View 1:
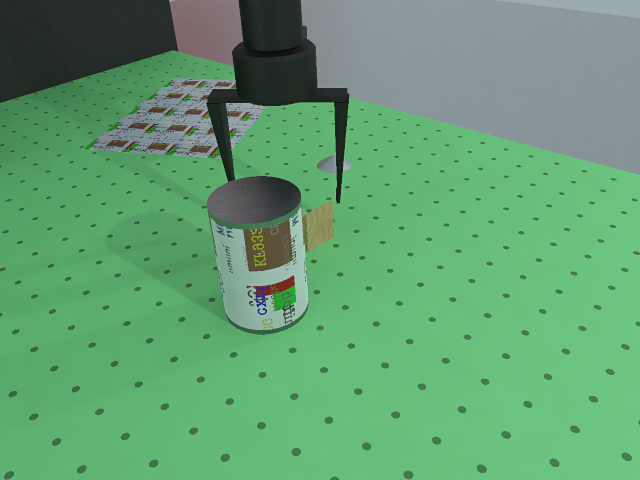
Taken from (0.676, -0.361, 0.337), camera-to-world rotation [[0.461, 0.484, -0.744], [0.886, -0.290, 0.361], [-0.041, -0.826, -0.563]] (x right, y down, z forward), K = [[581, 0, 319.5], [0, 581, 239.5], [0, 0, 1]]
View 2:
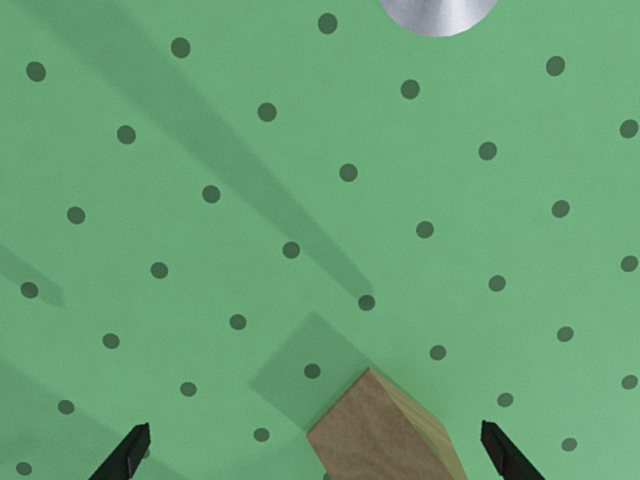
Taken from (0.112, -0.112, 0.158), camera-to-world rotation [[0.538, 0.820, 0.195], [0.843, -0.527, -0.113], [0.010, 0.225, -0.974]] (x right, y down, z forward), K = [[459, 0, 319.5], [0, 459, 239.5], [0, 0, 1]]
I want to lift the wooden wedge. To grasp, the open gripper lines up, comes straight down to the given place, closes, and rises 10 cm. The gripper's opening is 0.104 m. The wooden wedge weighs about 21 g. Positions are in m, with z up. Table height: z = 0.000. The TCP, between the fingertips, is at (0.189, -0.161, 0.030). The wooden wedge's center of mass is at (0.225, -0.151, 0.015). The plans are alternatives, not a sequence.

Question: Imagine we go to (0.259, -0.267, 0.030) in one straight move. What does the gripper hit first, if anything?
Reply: The wooden wedge

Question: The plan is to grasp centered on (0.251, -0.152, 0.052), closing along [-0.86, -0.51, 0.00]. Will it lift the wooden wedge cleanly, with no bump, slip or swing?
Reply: No.

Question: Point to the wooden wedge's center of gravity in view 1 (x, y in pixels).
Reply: (311, 226)

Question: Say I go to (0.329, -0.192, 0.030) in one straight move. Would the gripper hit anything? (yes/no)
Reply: yes

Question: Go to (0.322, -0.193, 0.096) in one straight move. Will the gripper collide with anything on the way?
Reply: Yes.
